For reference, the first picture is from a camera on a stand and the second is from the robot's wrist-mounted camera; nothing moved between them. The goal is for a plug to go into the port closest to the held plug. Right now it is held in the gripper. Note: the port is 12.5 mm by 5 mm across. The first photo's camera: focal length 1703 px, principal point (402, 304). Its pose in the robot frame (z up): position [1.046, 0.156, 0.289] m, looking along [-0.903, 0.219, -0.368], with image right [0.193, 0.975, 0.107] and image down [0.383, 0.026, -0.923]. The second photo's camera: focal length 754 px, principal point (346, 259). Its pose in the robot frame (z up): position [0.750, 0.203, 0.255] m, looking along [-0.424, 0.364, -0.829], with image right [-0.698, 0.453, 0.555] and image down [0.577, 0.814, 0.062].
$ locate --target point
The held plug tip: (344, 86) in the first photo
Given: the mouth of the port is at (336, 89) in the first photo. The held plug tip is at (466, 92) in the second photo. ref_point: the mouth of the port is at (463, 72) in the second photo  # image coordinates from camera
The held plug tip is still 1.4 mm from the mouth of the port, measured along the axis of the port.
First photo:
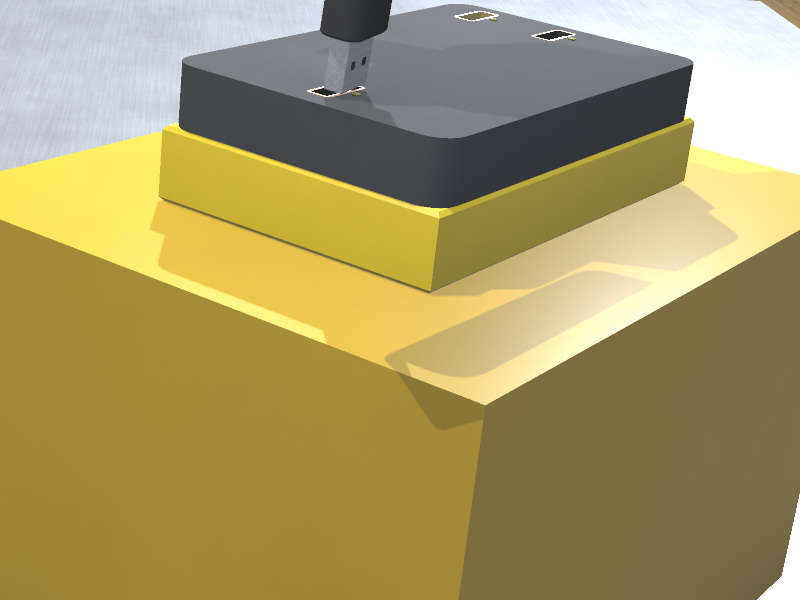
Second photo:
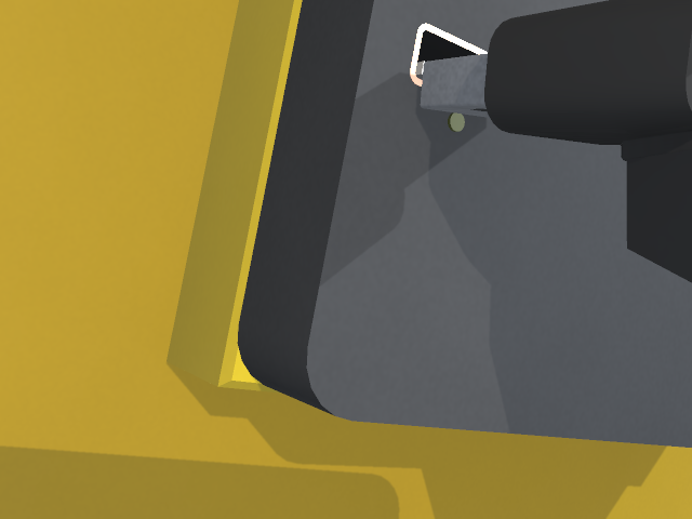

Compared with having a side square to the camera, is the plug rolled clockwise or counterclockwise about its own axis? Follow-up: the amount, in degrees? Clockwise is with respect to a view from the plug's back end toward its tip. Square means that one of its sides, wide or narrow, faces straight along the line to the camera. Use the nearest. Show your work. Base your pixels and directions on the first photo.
Across its tip, its midline runs from (335, 83) to (354, 89)
Square to the camera, that would run from (334, 84) to (355, 87)
So it's rolled about 24° clockwise
Final answer: clockwise, 24°
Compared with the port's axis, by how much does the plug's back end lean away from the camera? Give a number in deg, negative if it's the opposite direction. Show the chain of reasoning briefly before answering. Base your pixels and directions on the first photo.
Tip at (344, 86)
10 mm back along its center line: (352, 40)
If it were straight, that would be at (349, 40)
The difference has a component of 0.5 px toward the camera
At about 1.09 px/mm, that's 0.5 / 1.09 = 0.5 mm
Its back end leans asin(0.5 / 10) = 3° that way, so its tip points away from the camera
Final answer: -3
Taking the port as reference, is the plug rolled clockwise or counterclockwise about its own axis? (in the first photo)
counterclockwise
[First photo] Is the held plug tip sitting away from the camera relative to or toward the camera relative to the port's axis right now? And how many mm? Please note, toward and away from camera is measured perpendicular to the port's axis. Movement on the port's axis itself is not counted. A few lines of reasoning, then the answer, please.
The first photo: tip at (344, 86), port at (336, 89)
The second photo: tip at (466, 92), port at (463, 72)
Let g be the gap along the axis, d the offset away from the first photo's camera, and s the offset to the right in the first photo
s ≈ 1.7 mm
In the first photo it looks 0.9 mm out along the axis: 0.97 g + 0.25 d = 0.9
In the second photo it looks -0.1 mm out along the axis: 0.69 g + 0.72 d + 0.11 s = -0.1
Solving: g = 1.4 mm, d = -1.7 mm
Final answer: toward, 1.7 mm
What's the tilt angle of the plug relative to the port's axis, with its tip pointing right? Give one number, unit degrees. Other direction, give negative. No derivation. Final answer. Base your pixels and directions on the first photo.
-3
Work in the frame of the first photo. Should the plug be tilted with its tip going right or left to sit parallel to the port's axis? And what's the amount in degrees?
right, 3°
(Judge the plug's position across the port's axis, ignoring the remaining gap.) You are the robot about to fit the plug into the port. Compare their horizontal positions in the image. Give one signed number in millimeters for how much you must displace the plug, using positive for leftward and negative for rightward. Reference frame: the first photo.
+1.7 mm
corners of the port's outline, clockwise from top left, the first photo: (309, 91), (344, 82), (362, 88), (328, 96)
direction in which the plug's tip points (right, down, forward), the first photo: [-0.17, 0.90, 0.41]
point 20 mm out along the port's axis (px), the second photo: (631, 38)
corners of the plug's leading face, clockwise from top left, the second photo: (422, 61), (511, 77), (506, 120), (418, 108)
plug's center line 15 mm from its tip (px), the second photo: (584, 83)
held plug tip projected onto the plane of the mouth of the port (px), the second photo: (457, 93)
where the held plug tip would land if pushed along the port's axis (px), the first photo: (344, 92)
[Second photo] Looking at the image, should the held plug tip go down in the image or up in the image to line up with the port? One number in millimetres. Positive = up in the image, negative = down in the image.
2.0
